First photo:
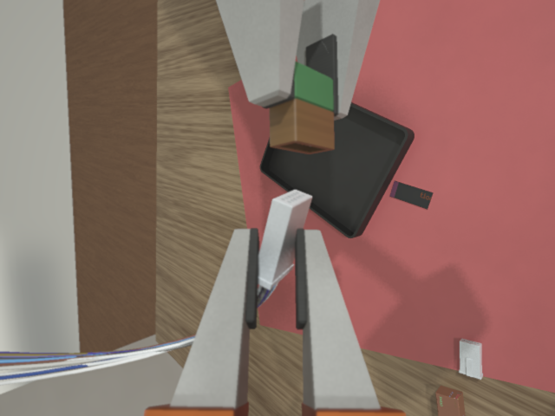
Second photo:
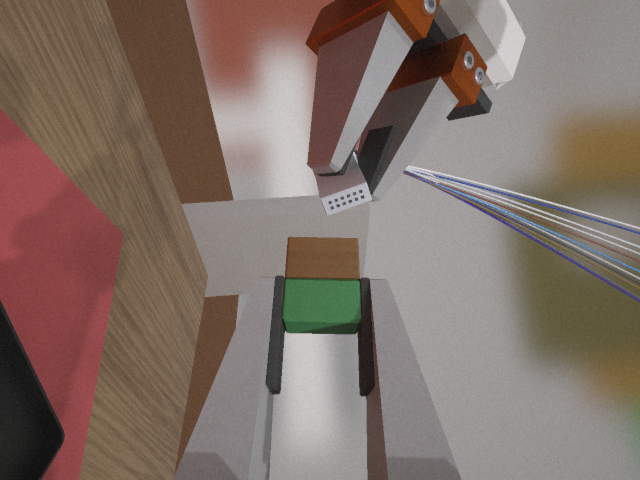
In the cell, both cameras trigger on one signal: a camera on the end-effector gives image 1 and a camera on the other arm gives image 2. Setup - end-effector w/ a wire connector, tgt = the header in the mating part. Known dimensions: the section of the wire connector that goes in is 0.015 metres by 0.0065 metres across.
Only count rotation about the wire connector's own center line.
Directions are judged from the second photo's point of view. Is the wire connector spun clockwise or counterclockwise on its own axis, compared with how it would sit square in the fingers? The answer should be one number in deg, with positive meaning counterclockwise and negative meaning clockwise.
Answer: -28
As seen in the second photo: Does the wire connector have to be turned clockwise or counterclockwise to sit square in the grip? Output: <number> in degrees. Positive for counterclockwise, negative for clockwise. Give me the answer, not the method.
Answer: 28
